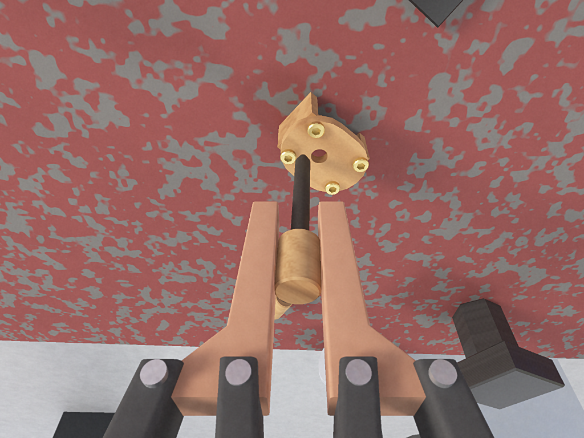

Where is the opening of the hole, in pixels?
(319, 156)
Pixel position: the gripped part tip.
(303, 157)
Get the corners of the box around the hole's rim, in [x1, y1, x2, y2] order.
[310, 149, 327, 163]
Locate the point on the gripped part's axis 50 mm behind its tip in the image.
(297, 278)
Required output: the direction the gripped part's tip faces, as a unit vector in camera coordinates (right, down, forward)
[0.03, -0.70, 0.71]
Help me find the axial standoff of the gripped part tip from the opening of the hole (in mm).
2.3 mm
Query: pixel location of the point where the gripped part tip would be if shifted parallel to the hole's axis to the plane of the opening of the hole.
(302, 153)
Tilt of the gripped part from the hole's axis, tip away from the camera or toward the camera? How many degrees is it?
0°
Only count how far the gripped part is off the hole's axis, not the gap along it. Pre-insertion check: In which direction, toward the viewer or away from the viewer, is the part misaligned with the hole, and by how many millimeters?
Toward the viewer, 1.7 mm
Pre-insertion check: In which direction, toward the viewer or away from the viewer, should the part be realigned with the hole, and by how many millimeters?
Away from the viewer, 1.7 mm
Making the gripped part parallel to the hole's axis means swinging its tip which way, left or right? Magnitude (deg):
Left, 2°
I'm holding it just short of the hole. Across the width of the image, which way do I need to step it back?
To the right.
